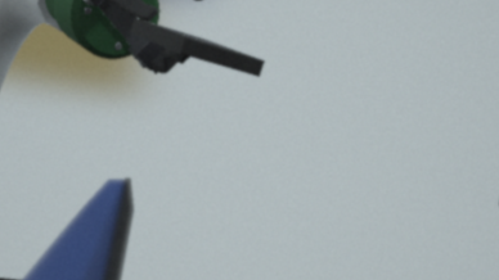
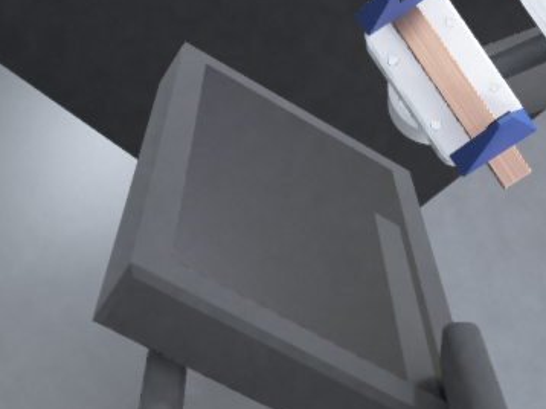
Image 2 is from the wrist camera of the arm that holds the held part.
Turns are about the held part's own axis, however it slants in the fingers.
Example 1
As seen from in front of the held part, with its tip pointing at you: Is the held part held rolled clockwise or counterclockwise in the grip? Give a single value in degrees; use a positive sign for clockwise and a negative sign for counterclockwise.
-32

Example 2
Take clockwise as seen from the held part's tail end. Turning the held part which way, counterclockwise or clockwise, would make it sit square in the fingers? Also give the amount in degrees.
Counterclockwise, 32 deg

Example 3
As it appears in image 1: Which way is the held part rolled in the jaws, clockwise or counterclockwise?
Counterclockwise
